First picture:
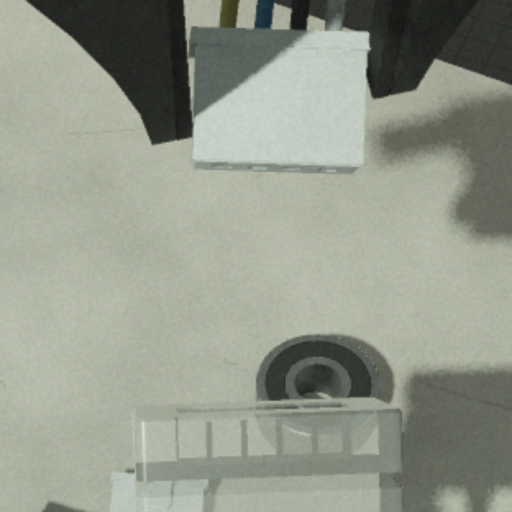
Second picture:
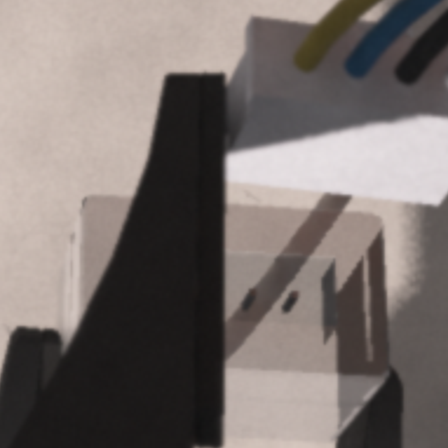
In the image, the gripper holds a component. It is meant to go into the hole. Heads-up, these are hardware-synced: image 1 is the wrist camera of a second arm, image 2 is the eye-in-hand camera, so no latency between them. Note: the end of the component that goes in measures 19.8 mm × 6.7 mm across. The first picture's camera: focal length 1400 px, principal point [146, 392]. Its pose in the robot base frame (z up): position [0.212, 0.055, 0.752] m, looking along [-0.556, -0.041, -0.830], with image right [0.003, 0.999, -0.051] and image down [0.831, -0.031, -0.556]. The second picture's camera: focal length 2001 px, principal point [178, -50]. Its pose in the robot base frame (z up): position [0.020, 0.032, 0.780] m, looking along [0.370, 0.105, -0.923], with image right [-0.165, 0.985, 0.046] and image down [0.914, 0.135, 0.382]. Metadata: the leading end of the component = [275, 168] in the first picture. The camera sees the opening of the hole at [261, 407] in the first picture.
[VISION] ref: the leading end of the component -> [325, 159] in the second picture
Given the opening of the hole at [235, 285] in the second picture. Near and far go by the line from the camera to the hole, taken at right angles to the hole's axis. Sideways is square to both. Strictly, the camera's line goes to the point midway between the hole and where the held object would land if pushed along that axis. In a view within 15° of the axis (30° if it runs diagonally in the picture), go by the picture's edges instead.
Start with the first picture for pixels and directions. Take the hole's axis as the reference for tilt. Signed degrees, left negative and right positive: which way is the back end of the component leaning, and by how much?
+3°
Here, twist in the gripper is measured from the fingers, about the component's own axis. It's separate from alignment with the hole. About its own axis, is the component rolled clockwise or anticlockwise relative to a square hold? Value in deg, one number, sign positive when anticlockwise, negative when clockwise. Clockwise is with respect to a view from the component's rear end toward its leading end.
1
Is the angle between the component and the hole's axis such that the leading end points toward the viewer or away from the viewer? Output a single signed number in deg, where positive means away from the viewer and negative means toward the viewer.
-4
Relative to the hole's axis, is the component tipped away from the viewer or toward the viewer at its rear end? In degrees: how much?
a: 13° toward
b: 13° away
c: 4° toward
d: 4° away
d
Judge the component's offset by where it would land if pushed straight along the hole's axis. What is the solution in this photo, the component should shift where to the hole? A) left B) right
A
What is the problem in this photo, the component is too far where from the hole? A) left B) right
B
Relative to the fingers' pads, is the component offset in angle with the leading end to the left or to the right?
Left
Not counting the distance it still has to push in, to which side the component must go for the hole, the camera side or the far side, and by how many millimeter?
To the camera side, 1.8 mm.
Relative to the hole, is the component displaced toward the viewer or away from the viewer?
Away from the viewer
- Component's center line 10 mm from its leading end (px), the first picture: [278, 84]
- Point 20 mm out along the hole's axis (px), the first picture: [256, 238]
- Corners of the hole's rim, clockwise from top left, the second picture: [133, 244], [335, 257], [337, 326], [132, 314]
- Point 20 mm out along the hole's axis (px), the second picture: [276, 209]
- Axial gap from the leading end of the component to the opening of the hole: 28.3 mm
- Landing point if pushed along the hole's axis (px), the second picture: [261, 272]
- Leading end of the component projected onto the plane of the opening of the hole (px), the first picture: [281, 405]
